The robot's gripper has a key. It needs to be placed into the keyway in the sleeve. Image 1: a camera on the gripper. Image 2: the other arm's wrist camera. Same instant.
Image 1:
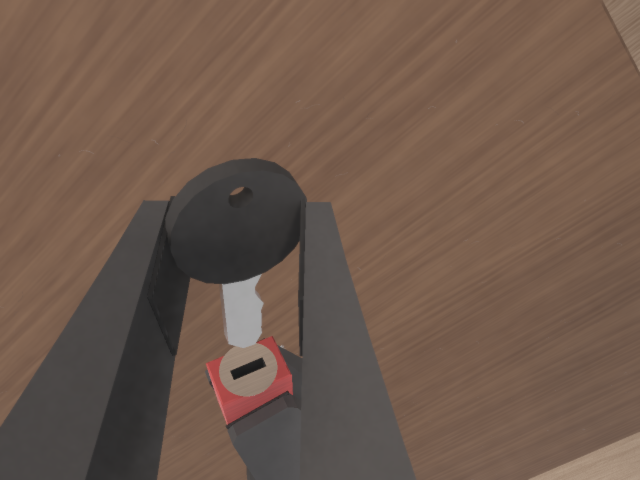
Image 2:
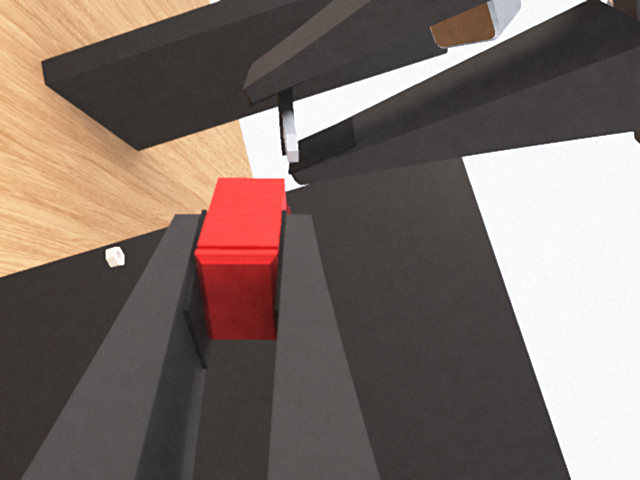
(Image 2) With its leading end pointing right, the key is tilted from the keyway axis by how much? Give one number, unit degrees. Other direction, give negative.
5.2
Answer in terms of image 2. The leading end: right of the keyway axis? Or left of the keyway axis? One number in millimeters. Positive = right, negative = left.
6.2
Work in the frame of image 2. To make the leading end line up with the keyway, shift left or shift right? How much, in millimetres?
6.2 mm left
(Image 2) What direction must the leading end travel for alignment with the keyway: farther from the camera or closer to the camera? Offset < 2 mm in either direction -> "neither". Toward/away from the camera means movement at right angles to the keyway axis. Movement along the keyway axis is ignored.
neither
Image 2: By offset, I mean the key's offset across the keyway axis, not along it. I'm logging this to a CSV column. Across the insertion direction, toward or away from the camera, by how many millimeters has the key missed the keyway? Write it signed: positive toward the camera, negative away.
1.4
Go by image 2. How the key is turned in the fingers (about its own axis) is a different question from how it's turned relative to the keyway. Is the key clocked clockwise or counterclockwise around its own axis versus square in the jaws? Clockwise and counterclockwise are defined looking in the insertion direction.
Counterclockwise
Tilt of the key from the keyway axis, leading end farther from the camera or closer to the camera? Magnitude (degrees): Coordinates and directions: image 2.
6.1 deg closer
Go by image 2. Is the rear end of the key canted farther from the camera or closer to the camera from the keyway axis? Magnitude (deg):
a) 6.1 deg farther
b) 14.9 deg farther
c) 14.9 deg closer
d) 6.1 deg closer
a
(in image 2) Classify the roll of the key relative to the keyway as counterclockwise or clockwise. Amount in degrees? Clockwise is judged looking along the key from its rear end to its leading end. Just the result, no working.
0.9 deg clockwise
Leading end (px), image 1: (247, 341)
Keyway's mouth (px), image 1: (248, 368)
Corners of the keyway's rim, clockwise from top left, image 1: (229, 370), (262, 357), (266, 366), (233, 380)
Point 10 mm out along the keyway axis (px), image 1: (244, 349)
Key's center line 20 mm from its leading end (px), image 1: (242, 274)
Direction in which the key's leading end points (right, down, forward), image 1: [-0.05, 0.73, 0.69]
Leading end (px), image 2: (293, 155)
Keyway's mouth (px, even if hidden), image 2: (255, 217)
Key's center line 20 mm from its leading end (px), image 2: (288, 127)
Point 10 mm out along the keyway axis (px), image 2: (259, 191)
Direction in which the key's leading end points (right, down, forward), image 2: [0.11, 0.51, -0.86]
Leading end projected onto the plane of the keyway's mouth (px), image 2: (287, 215)
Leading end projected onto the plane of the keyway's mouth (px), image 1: (256, 391)
